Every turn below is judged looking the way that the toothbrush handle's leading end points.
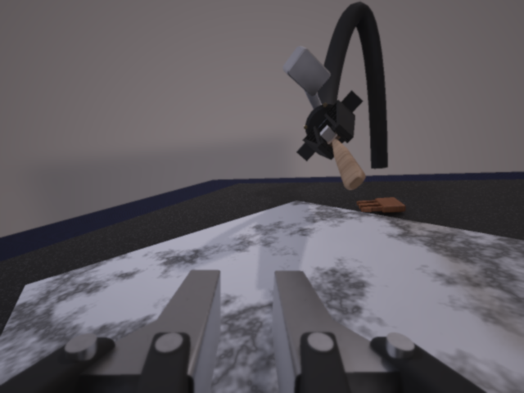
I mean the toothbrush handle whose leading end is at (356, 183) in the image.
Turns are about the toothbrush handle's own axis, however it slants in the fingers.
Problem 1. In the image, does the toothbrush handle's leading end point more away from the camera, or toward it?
Toward
